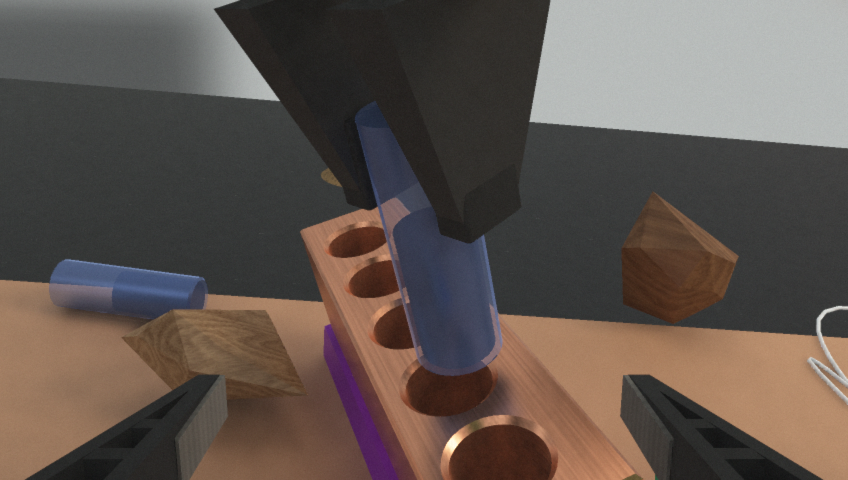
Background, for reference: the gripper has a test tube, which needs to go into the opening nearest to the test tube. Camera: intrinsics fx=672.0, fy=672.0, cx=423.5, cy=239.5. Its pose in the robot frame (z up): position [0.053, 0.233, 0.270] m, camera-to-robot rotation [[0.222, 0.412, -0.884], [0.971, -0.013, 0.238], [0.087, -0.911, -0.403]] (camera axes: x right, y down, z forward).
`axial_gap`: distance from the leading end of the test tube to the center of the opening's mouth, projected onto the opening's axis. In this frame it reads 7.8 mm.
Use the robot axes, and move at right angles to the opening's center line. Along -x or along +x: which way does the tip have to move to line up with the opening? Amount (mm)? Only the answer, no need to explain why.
+x, 1.2 mm

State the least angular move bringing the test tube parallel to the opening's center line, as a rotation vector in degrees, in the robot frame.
[0, 0, 0]

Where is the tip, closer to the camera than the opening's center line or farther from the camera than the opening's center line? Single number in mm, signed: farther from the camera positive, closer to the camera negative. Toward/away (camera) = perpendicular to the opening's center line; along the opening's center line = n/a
1.9

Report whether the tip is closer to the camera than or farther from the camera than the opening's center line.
farther

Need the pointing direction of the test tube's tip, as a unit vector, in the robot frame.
[-0.04, 0.29, -0.96]

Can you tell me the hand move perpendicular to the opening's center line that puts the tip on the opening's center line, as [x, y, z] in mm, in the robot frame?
[1.2, -4.9, -1.5]

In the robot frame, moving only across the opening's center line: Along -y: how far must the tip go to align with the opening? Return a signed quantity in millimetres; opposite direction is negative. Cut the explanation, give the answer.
4.9

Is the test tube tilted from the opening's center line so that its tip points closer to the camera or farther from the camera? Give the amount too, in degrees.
0°

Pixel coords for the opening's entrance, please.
(447, 379)

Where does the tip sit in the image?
(459, 348)

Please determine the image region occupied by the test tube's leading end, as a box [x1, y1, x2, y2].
[421, 324, 498, 375]

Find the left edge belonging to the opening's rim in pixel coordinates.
(404, 389)

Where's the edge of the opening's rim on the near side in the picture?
(454, 410)

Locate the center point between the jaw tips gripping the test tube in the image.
(429, 205)

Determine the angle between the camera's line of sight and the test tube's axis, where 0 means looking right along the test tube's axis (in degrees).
51°

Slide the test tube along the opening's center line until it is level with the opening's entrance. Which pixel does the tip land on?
(464, 370)
